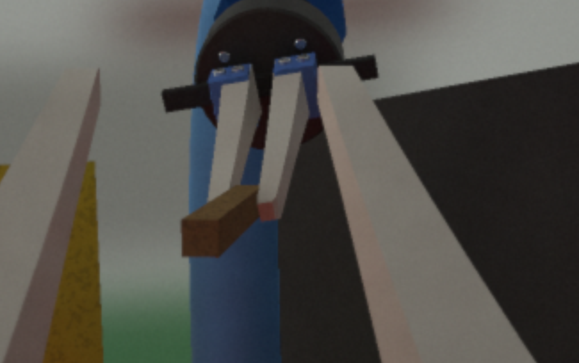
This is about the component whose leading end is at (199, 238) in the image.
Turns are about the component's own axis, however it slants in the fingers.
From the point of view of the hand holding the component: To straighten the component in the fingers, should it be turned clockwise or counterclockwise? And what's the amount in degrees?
clockwise, 8.2°

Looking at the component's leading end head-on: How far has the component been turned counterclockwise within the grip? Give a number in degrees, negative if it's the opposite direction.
-8.2

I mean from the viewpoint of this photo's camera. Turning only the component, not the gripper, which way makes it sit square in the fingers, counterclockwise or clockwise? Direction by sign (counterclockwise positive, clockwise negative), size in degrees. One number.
8.2

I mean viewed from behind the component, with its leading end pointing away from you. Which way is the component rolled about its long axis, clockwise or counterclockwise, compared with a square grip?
counterclockwise
